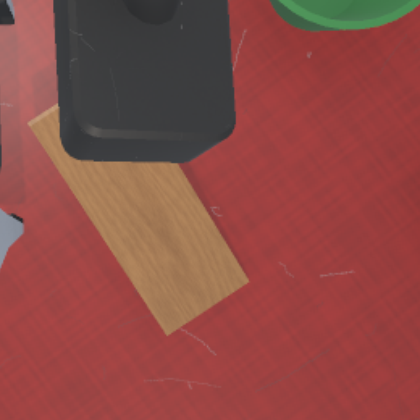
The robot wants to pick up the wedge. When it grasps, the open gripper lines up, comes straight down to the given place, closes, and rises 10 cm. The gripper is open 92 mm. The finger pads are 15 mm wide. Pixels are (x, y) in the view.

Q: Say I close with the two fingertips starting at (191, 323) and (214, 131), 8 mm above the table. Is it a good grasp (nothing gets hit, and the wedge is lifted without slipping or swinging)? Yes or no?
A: No
